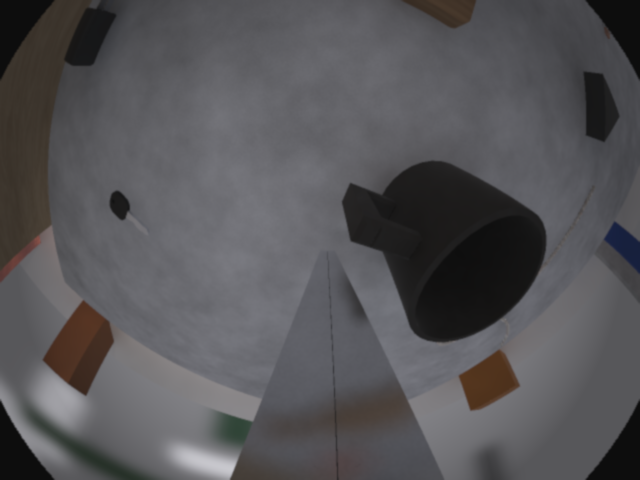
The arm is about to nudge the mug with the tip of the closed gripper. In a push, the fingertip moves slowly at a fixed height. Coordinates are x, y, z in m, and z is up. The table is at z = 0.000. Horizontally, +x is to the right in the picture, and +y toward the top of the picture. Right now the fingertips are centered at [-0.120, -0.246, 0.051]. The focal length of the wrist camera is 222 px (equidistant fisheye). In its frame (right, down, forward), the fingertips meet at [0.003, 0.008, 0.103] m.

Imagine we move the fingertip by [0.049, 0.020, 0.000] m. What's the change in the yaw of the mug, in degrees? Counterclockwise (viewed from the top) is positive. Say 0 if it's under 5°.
-24

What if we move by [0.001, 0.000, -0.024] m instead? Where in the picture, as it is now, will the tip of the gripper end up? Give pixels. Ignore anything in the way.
[327, 231]

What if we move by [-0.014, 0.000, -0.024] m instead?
[301, 231]

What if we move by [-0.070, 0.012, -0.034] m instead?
[211, 207]

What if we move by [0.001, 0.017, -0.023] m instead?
[328, 202]
